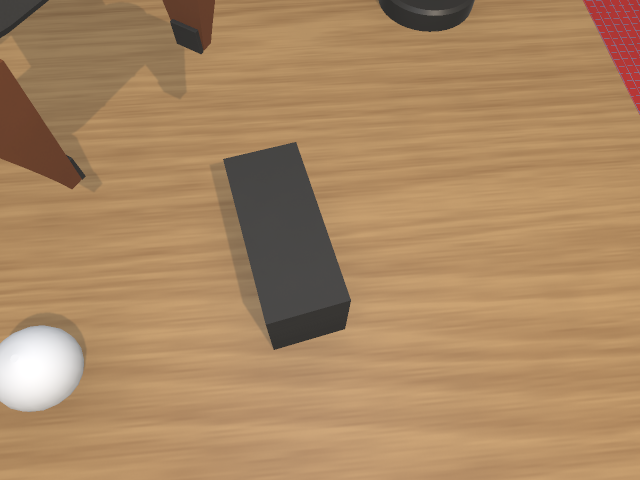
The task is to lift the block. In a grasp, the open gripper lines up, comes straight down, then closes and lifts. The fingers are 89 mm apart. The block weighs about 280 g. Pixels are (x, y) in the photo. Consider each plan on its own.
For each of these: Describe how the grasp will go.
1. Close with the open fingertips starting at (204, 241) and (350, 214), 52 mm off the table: It's held firmly, and lifts cleanly.
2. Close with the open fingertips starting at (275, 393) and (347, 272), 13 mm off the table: It slips out as the fingers close.
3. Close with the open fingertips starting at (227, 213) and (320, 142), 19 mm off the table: It slips out as the fingers close.
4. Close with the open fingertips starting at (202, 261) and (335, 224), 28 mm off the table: It's held firmly, and lifts cleanly.
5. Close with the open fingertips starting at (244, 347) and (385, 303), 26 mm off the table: It's held firmly, and lifts cleanly.
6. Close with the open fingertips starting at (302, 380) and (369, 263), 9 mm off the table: It slips out as the fingers close.
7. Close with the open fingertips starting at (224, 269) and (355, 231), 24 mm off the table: It's held firmly, and lifts cleanly.
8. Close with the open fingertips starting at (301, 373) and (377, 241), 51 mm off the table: It slips out as the fingers close.
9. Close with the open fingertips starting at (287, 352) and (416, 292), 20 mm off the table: A finger hits the block on the way in.
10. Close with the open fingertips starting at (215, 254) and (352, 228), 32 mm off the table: It's held firmly, and lifts cleanly.
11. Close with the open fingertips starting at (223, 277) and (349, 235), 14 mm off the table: It's held firmly, and lifts cleanly.
